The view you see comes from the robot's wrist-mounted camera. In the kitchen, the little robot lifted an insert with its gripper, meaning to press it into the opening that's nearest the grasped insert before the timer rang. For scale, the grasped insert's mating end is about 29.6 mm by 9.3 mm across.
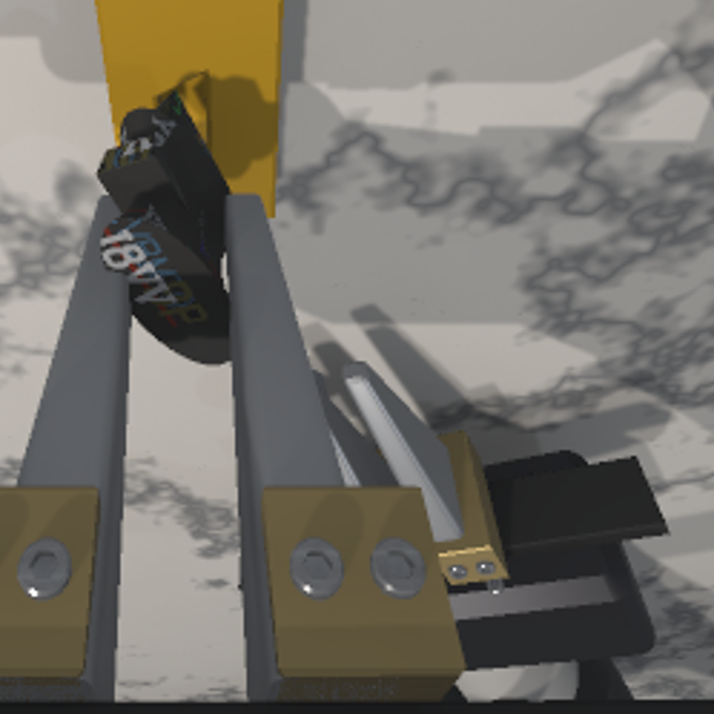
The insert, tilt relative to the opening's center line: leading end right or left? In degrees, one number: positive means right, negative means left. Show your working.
Leading end at (183, 147)
30 mm back along its center line: (176, 261)
If it were straight, that would be at (184, 261)
The difference has a component of 8.1 px left
At about 5.82 px/mm, that's 8.1 / 5.82 = 1.4 mm
Its rear end leans asin(1.4 / 30) = 3° that way, so its leading end points right
=> +3
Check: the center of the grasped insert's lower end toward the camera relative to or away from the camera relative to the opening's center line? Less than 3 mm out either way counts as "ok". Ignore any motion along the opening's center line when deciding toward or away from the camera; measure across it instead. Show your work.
Leading end at (183, 147), opening at (184, 134)
Gap along the axis ≈ 6.3 mm
Pushed straight in, it lands at (183, 127)
Its miss has a component of 7.7 px toward the camera
Scale that way ≈ 3.64 px/mm
Offset = 7.7 / 3.64 = 2.1 mm
=> ok
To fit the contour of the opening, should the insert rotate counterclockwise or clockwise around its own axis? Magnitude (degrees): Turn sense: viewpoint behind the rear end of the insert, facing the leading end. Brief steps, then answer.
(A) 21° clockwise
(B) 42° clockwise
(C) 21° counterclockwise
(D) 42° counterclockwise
Across its leading end, its midline runs from (164, 153) to (203, 141)
Matched to the opening, that would run from (162, 147) to (205, 146)
So it's rolled about 21° counterclockwise
=> A
